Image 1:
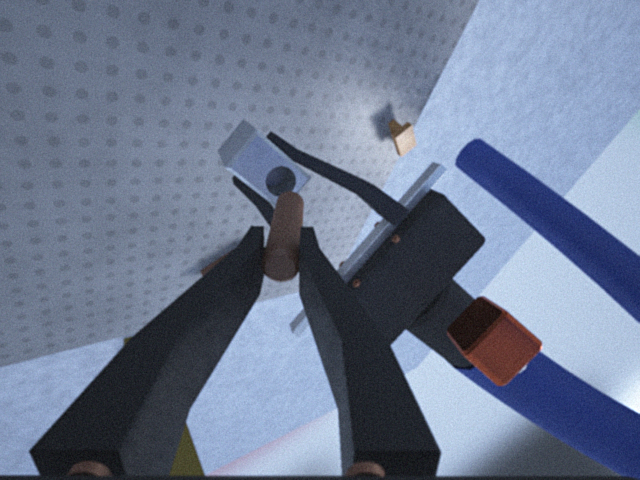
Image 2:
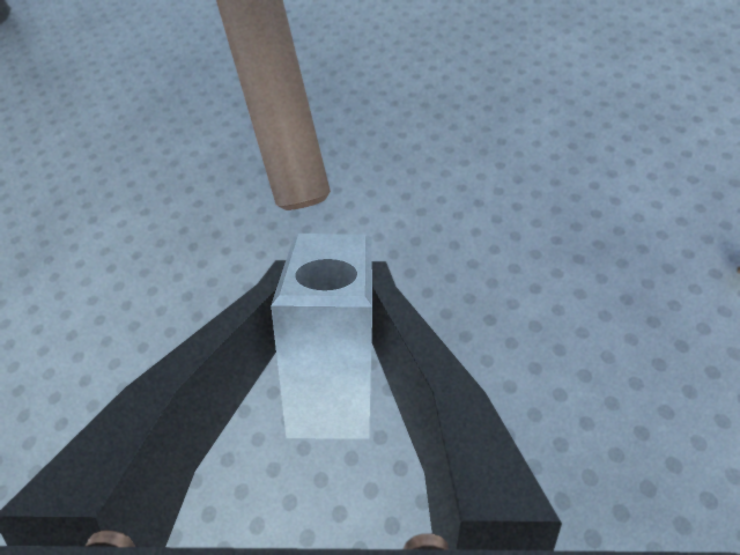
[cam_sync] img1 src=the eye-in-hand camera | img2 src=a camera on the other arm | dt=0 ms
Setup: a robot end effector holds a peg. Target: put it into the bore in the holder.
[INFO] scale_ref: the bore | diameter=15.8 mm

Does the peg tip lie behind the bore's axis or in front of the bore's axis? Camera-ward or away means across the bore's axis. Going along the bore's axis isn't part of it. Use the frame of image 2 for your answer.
In front
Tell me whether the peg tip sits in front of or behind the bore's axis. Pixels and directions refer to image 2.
In front
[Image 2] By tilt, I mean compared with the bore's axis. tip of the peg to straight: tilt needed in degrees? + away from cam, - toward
+13°
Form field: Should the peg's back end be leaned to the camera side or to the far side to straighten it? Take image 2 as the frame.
The back end should be leaned 13° to the camera side.
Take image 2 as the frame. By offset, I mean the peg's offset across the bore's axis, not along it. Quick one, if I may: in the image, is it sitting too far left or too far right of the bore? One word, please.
left
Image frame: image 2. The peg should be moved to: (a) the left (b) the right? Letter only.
b
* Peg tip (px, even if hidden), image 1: [290, 203]
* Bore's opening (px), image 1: [281, 181]
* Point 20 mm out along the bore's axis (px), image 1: [290, 192]
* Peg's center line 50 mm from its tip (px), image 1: [282, 253]
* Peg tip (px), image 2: [304, 204]
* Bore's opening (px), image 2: [326, 273]
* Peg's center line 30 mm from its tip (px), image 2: [266, 61]
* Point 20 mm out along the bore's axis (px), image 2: [323, 199]
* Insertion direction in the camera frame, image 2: [-0.02, 0.86, 0.51]
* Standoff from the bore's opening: 20 mm
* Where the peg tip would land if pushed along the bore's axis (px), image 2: [309, 280]
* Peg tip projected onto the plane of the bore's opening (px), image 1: [280, 191]
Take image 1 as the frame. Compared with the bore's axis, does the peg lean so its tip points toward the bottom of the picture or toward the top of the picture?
Up
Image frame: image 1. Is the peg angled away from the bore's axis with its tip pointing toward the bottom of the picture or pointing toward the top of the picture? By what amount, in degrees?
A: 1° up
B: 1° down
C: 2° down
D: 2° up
D
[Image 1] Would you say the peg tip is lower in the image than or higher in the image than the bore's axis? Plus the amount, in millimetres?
Lower, 5 mm
